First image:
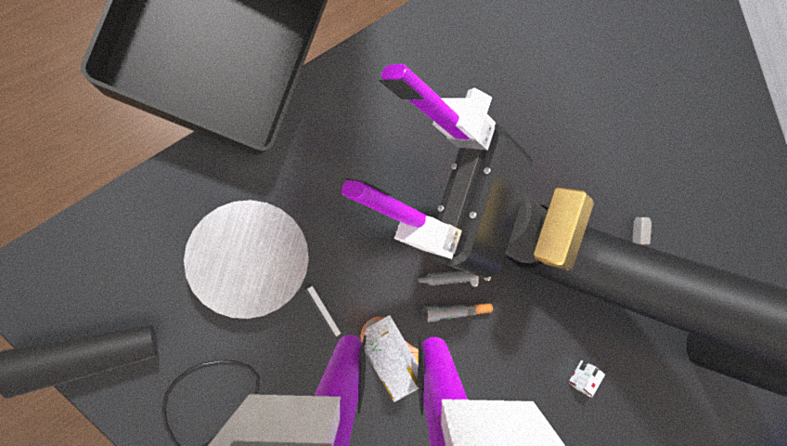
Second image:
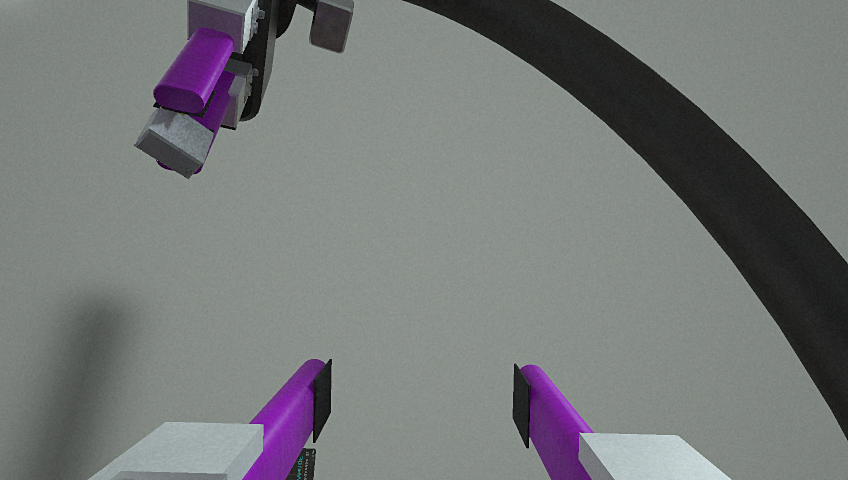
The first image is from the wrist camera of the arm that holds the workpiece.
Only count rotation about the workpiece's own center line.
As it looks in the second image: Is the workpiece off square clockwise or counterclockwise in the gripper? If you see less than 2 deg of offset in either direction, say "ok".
clockwise

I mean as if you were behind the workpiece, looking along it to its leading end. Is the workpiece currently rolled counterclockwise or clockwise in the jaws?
counterclockwise

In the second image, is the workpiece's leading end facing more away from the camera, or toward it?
toward

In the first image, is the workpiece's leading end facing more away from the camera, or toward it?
away

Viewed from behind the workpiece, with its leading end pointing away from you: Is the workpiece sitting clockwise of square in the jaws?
no
